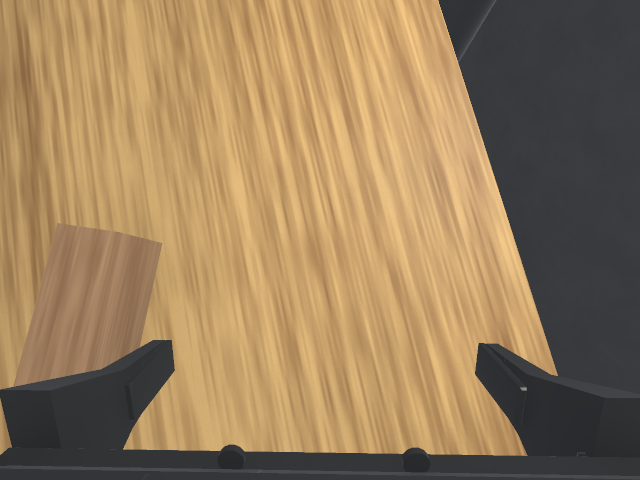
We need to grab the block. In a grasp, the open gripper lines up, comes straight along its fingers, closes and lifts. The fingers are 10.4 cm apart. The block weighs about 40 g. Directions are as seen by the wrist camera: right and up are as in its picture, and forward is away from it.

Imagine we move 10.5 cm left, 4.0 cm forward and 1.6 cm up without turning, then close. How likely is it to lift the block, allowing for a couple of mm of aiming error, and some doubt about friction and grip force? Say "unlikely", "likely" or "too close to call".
likely

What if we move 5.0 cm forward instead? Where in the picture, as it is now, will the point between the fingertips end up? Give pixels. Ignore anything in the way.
[322, 319]

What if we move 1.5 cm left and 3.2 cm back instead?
[265, 405]

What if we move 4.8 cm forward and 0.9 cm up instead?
[322, 303]

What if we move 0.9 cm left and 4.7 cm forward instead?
[305, 320]

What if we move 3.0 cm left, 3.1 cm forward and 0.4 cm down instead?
[254, 340]
